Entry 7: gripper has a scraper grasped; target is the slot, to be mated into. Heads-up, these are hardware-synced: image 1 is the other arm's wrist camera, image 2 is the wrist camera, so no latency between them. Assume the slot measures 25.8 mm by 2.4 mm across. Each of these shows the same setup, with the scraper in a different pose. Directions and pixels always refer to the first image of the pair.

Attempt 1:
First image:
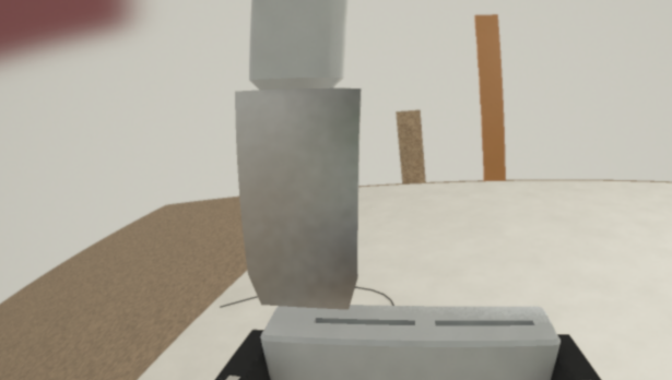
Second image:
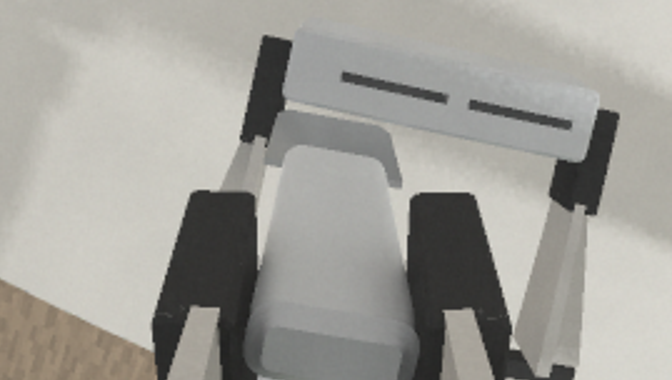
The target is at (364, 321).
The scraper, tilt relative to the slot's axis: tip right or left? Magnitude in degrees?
left, 2 degrees
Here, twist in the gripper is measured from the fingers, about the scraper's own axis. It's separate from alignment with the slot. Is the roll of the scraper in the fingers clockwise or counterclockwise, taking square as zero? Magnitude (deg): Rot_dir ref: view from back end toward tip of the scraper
clockwise, 10 degrees
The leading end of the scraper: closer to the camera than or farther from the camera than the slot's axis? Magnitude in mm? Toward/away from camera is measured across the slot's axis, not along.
closer, 5.6 mm
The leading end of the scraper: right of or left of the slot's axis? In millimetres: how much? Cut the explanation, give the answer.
left, 14.0 mm

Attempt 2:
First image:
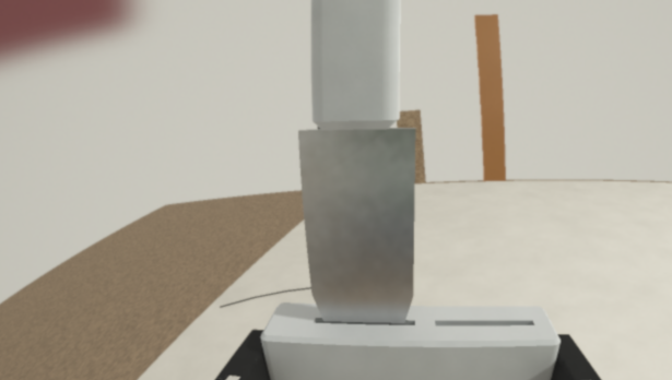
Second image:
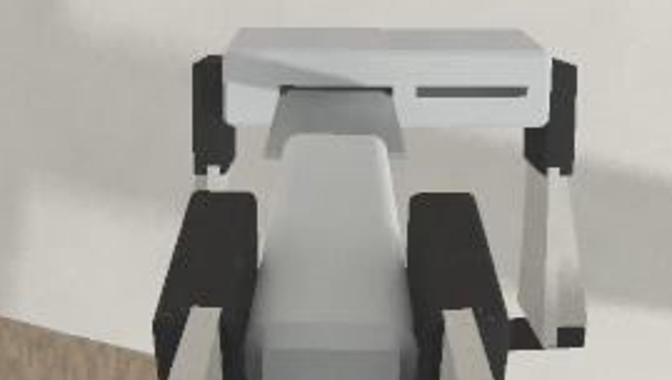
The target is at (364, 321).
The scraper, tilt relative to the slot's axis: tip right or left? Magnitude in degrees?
0 degrees
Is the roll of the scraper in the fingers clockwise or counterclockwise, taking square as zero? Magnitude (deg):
0 degrees
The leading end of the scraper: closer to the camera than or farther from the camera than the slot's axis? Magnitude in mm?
closer, 0.2 mm
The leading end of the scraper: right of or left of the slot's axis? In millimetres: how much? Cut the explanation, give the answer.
left, 0.1 mm

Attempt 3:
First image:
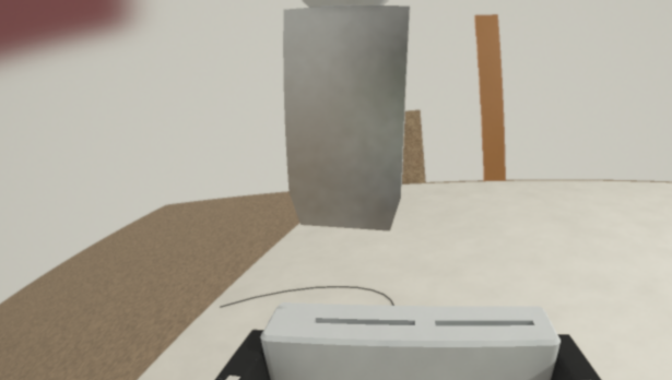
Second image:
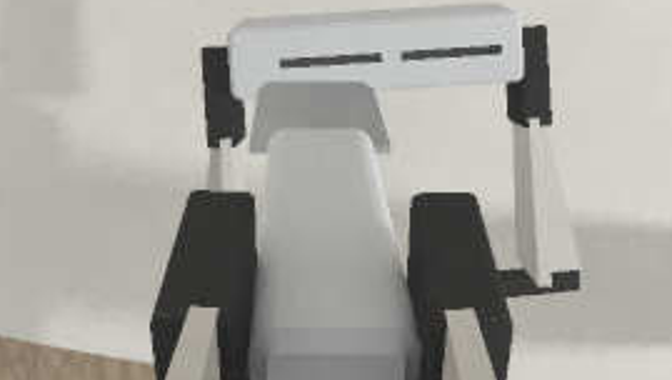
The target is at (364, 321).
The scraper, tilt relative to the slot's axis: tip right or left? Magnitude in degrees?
left, 1 degree
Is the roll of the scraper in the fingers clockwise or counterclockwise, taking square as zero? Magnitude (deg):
0 degrees
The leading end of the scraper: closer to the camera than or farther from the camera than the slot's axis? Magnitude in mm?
closer, 0.5 mm
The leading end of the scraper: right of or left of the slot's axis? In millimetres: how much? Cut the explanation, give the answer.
left, 3.4 mm
